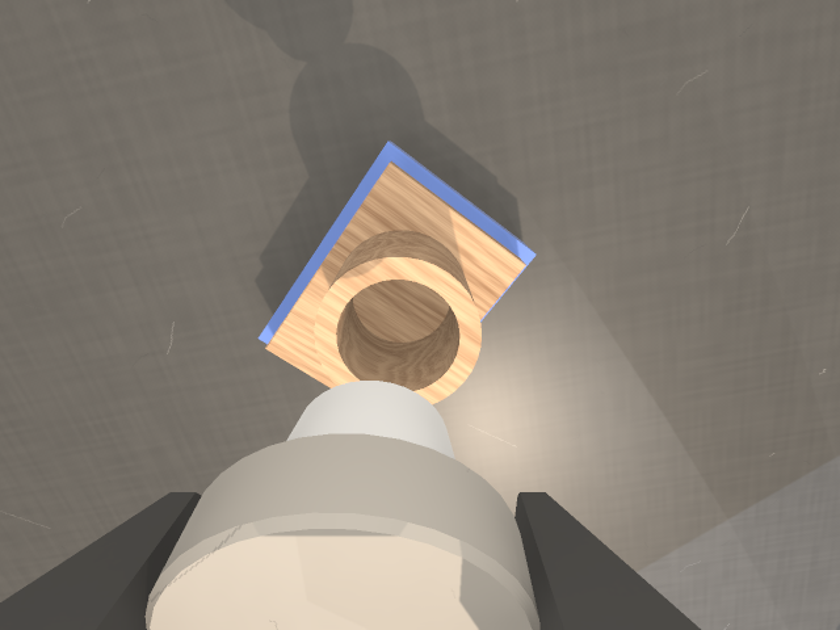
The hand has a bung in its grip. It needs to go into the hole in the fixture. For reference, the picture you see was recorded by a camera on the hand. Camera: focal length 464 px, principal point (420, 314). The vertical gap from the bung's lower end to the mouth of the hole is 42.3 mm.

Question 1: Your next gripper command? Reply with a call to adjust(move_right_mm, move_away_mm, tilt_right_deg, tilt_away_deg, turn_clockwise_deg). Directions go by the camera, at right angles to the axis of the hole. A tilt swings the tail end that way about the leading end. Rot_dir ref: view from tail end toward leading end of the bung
adjust(3.0, -3.1, 0, -6, 0)
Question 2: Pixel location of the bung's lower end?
(372, 443)
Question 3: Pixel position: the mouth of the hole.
(398, 338)
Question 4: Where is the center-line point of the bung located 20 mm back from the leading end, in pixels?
(360, 537)
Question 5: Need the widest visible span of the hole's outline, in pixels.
123
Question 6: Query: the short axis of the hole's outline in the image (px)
112
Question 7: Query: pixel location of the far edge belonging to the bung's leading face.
(367, 496)
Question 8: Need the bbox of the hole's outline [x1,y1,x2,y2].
[336, 279, 459, 392]
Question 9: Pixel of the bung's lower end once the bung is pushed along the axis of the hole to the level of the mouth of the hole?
(385, 348)
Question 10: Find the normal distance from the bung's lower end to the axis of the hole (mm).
4
